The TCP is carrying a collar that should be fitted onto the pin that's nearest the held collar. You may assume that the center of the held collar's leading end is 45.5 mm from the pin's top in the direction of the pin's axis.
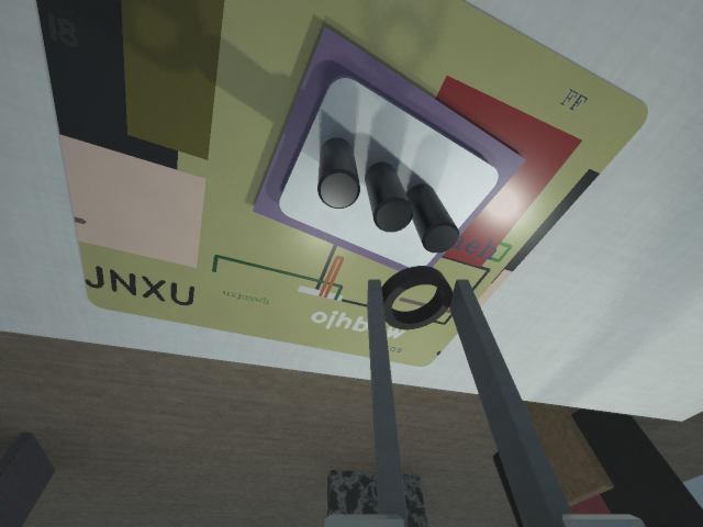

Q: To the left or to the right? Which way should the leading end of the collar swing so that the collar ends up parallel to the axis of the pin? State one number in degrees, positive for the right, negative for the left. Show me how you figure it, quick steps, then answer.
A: Leading end at [411, 292]
10 mm back along its center line: [420, 311]
If it were straight, that would be at [417, 311]
The difference has a component of 3.3 px to the right
At about 2.77 px/mm, that's 3.3 / 2.77 = 1.2 mm
Its back end leans asin(1.2 / 10) = 7° that way, so its leading end points to the left
So: +7

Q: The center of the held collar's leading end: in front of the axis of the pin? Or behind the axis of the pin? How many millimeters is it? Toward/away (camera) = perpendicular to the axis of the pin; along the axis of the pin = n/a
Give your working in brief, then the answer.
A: Leading end at [411, 292], pin at [393, 216]
Gap along the axis ≈ 45.5 mm
Pushed straight on, it lands at [392, 230]
Its miss has a component of 13.0 px away from the viewer
Scale that way ≈ 1.69 px/mm
Offset = 13.0 / 1.69 = 7.7 mm
So: Behind, 7.7 mm

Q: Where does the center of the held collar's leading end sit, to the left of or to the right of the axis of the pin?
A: Left

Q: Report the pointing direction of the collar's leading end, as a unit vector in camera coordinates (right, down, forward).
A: [-0.18, -0.61, 0.77]

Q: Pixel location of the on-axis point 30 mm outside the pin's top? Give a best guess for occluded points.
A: [405, 253]

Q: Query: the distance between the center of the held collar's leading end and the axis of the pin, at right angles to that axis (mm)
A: 8.0 mm
